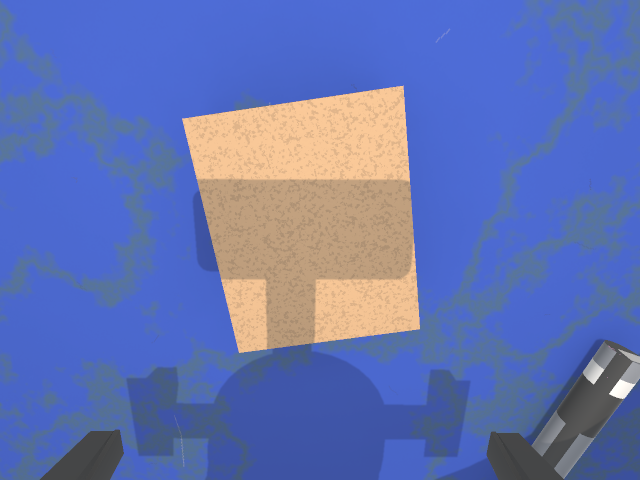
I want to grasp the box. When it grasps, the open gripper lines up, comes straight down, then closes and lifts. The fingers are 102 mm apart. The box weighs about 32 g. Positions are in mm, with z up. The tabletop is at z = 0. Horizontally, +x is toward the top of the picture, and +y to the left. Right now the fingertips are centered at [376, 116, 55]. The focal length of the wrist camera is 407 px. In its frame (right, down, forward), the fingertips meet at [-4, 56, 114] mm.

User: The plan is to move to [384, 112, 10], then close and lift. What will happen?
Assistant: It slips out as the fingers close.

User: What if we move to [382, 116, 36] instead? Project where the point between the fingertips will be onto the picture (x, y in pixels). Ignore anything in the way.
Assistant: [307, 377]

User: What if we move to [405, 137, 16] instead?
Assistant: [247, 286]

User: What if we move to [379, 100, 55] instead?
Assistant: [367, 433]

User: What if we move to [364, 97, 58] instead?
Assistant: [375, 479]
